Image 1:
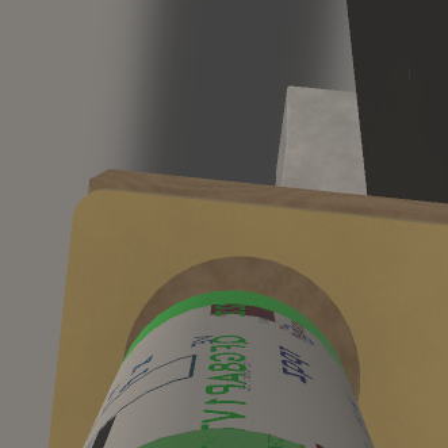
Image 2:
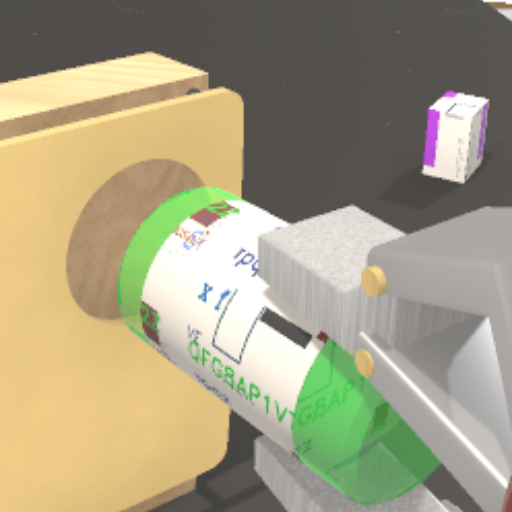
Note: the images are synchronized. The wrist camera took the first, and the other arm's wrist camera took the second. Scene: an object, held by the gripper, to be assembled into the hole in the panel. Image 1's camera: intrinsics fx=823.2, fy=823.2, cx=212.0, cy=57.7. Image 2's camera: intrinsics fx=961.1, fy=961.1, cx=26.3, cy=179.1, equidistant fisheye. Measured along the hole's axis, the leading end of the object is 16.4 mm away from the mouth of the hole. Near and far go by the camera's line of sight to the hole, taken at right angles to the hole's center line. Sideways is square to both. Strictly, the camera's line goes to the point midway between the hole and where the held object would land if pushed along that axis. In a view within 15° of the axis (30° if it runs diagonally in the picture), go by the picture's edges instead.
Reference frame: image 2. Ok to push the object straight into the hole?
Yes. It's lined up and straight, so guide it straight in.
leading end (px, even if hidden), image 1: (232, 407)
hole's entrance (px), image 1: (240, 376)
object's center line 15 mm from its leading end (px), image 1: (230, 444)
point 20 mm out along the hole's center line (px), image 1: (240, 417)
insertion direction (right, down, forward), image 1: [0.04, 0.05, 1.00]
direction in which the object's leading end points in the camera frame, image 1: [0.04, 0.05, 1.00]
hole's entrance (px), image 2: (143, 244)
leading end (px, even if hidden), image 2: (182, 264)
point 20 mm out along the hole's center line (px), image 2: (191, 275)
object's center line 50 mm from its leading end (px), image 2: (329, 358)
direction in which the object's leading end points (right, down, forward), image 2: [-0.48, -0.32, 0.82]
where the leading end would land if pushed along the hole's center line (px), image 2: (143, 239)
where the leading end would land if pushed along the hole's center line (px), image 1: (233, 375)
